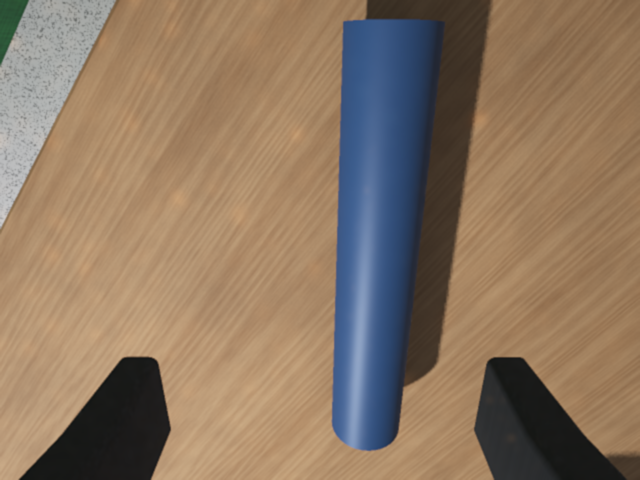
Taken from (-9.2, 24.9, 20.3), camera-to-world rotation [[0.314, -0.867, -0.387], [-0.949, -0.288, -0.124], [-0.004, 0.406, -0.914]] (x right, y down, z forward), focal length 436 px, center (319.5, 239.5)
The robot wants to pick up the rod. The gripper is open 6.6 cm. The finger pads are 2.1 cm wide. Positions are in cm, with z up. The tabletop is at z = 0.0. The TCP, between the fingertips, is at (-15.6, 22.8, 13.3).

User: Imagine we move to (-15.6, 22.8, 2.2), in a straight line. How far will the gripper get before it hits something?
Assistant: About 9.6 cm

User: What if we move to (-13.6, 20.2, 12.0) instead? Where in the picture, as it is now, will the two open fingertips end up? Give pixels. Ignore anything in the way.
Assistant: (311, 318) and (602, 318)

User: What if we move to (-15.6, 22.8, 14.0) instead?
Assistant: (154, 421) and (490, 421)

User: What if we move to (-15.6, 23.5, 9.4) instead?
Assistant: (184, 290) and (411, 290)

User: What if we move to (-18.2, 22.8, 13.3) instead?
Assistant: (144, 476) and (428, 477)
